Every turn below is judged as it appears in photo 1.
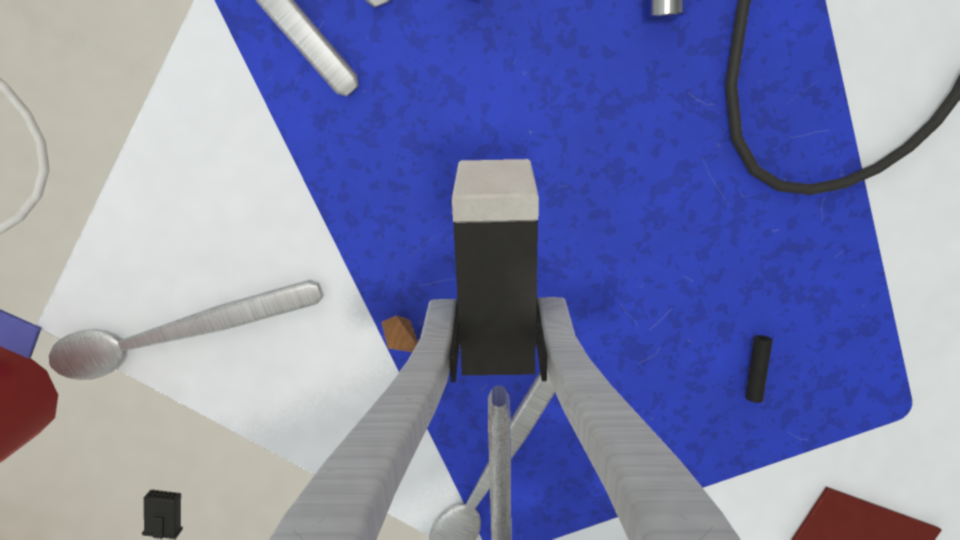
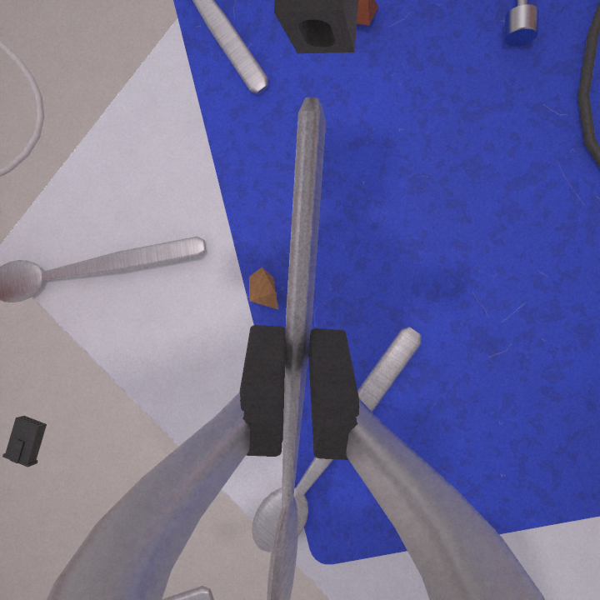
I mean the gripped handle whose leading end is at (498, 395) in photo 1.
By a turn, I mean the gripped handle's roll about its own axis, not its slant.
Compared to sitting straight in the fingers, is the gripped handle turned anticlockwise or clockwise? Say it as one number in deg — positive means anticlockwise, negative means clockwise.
-14.8

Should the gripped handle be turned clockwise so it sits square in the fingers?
No
